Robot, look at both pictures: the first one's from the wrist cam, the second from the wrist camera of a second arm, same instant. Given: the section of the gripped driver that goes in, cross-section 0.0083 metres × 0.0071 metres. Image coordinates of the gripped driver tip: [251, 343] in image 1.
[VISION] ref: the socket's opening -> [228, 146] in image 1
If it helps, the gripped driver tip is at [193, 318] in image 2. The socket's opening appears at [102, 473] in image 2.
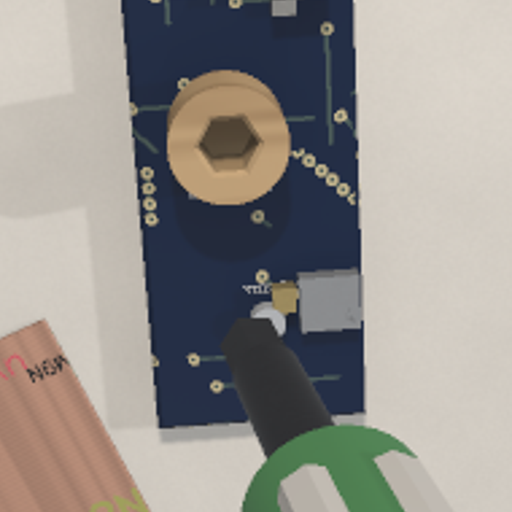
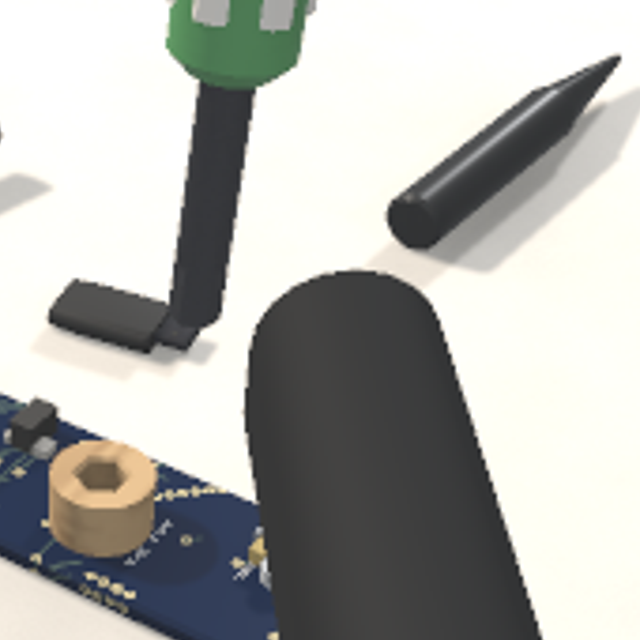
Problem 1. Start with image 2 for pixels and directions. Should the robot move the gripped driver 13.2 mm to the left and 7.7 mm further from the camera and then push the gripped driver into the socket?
No. Swing the gripped driver's rear end 4° to the left and 6° nearer to the camera, pivoting on its tip. Roll it 6° anticlockwise, as seen from its rear end. Then make that move, and push it straight in.

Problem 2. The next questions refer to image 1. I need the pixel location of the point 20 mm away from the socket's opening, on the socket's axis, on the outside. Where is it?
[236, 184]

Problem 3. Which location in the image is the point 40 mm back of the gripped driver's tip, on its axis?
[327, 495]

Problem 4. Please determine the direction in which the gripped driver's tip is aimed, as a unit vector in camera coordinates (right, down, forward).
[-0.15, -0.33, 0.93]

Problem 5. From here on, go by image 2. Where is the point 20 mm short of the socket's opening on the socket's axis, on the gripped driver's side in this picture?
[106, 381]

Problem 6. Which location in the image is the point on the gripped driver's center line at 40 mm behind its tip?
[228, 75]

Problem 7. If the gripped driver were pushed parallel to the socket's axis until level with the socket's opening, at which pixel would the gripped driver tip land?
[178, 508]

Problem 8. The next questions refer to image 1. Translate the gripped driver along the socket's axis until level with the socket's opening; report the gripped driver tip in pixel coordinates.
[234, 243]

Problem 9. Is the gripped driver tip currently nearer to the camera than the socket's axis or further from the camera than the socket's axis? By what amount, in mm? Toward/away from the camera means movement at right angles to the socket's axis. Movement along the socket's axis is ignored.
further, 15.1 mm

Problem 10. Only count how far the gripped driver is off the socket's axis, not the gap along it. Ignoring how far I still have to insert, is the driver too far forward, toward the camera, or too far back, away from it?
It's too far back.

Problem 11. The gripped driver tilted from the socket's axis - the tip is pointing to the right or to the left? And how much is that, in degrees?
left, 7°

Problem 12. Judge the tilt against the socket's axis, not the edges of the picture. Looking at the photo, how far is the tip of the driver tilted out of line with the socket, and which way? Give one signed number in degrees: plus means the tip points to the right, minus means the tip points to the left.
-7°
